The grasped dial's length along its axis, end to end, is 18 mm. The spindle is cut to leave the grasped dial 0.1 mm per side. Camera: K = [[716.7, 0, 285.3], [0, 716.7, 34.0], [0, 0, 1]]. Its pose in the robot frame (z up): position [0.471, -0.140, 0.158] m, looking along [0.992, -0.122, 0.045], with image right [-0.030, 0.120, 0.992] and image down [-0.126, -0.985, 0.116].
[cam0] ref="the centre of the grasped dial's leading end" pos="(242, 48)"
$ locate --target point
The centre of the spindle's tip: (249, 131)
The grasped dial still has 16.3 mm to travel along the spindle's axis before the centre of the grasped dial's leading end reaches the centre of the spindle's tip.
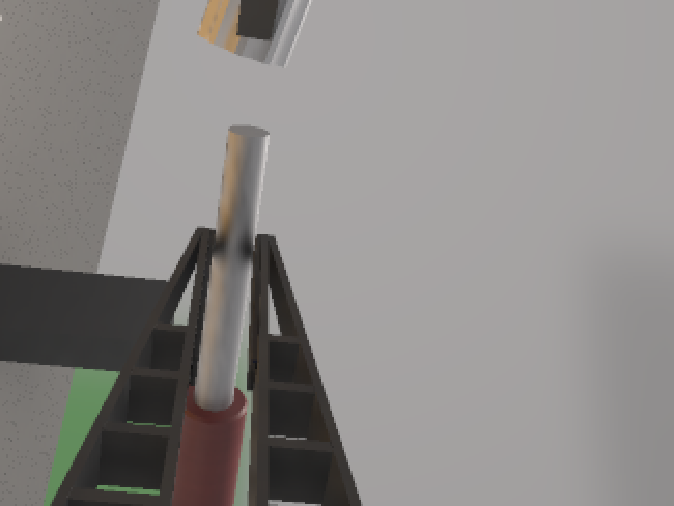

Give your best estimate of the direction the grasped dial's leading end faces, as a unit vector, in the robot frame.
[0.00, -0.97, -0.24]
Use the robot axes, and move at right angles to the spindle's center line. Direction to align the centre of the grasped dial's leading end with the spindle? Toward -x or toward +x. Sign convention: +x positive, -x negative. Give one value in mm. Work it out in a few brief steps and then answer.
Move to the right ≈ 3.5 mm, along [0.00, -0.02, 1.00]
Move further from the camera ≈ -1.5 mm, along [1.00, 0.00, 0.00]
x: 3.5 × 0.0 + -1.5 × 1.0 = -1.5 mm
Answer: -1.5
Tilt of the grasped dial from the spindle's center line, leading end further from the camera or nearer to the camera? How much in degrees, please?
0°
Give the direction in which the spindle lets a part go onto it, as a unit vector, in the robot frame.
[0.00, -1.00, -0.02]
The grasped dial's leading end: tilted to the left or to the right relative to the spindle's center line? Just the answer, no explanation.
left
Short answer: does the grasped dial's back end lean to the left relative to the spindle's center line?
no
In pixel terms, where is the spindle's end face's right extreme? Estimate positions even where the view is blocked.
(269, 133)
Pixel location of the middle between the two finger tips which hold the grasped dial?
(254, 23)
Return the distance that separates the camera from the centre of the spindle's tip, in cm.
14.7 cm
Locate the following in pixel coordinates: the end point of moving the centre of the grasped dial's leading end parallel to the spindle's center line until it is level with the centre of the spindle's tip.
(232, 127)
